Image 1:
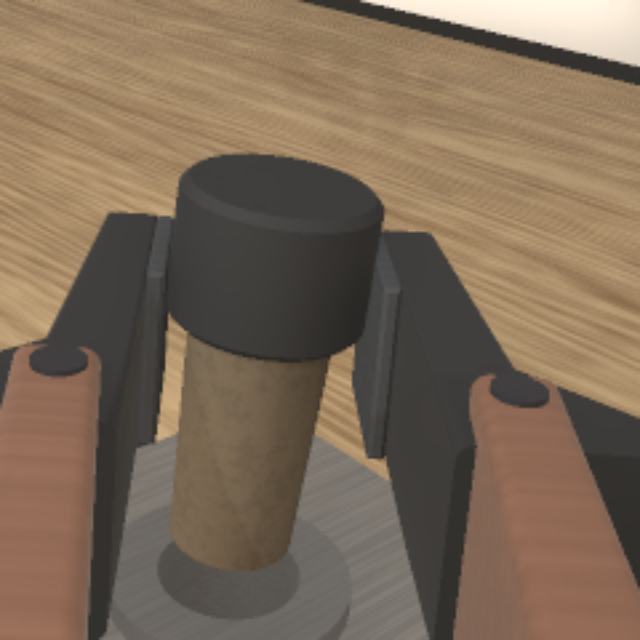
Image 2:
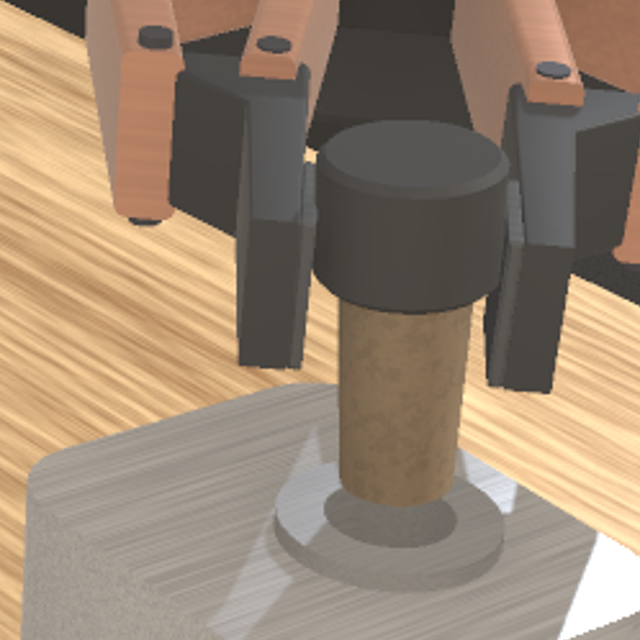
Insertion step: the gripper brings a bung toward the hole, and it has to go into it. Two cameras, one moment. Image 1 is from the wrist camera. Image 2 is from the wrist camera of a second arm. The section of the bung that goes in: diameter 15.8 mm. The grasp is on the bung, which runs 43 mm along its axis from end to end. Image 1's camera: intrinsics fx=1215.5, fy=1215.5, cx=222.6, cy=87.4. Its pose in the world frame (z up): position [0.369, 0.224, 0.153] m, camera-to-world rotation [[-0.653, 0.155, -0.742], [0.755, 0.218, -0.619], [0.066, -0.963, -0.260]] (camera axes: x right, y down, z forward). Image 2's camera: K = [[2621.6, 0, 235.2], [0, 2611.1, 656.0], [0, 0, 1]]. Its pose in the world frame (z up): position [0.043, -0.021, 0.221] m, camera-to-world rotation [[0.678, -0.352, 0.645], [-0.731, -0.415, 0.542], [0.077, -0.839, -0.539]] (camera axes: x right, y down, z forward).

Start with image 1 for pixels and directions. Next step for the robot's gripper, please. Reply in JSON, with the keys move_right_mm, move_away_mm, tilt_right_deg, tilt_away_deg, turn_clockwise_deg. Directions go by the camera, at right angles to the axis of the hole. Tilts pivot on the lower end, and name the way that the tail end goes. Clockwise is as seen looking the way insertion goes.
{"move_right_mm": 0.2, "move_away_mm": 0.0, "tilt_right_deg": -4, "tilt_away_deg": -1, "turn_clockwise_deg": 0}

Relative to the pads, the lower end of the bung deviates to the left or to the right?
Left
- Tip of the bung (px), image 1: (230, 532)
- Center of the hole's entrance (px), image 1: (228, 570)
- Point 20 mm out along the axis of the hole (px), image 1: (240, 417)
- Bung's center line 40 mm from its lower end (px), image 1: (279, 207)
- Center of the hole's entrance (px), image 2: (390, 514)
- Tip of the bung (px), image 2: (396, 478)
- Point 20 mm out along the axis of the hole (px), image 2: (408, 369)
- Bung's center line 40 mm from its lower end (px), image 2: (411, 174)
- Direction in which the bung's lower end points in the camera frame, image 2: [-0.01, 0.84, 0.55]
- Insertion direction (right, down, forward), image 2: [-0.08, 0.84, 0.54]
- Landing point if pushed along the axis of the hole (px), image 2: (391, 514)
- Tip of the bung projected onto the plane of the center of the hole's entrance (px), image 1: (227, 570)

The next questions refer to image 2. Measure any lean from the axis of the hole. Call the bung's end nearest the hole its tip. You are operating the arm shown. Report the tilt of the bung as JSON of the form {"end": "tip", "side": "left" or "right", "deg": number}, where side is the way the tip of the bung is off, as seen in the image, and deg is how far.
{"end": "tip", "side": "right", "deg": 4}

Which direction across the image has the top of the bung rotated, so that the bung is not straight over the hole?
Left
